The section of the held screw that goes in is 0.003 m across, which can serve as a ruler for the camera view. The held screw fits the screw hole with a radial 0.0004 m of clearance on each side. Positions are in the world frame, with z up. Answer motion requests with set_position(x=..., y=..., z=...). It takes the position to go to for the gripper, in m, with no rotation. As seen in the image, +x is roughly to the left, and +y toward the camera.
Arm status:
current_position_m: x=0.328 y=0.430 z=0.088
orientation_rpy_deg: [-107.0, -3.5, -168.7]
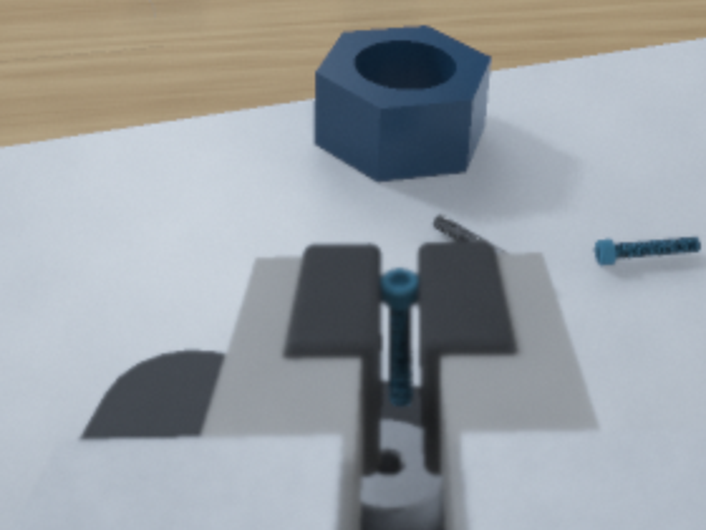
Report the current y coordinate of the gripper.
0.430
